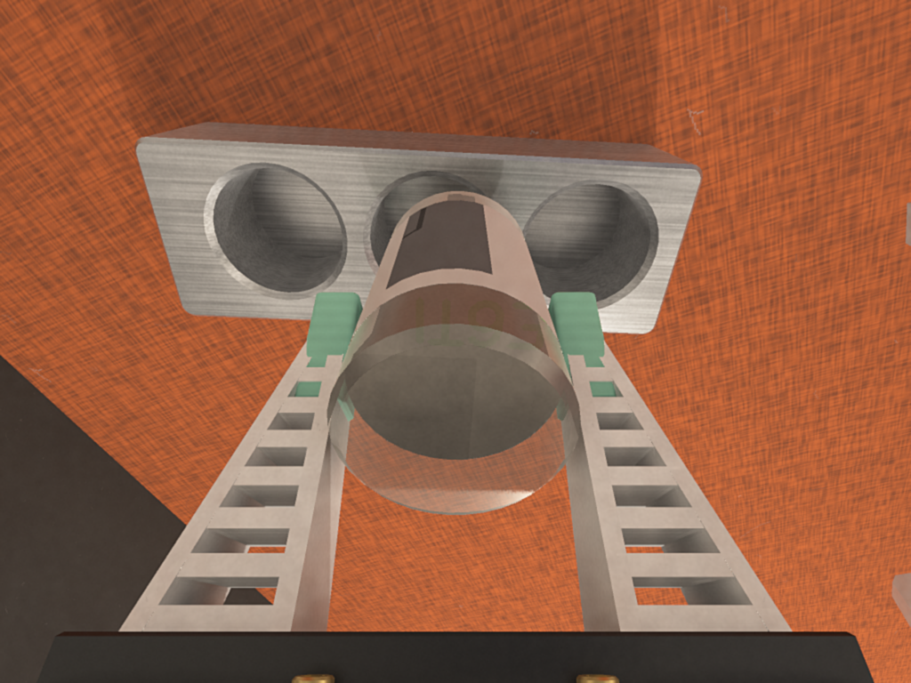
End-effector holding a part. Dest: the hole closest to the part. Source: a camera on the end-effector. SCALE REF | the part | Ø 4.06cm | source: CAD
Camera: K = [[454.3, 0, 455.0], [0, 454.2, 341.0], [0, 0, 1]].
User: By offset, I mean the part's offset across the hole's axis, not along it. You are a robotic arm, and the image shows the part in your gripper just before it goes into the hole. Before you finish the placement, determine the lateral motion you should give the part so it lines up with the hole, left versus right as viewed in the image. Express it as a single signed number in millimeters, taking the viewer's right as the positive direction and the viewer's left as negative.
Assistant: -7.9 mm
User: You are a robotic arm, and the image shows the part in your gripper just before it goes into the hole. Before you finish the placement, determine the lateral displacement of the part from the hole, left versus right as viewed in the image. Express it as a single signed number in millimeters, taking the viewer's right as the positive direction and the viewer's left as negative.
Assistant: +7.9 mm
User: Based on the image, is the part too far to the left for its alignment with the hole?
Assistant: No
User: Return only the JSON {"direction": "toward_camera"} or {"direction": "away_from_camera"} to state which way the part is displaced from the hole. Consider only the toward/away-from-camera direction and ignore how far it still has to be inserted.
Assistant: {"direction": "toward_camera"}
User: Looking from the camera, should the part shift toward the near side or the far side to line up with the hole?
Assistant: Far side
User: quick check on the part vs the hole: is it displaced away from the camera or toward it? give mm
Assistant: toward the camera, 1.5 mm
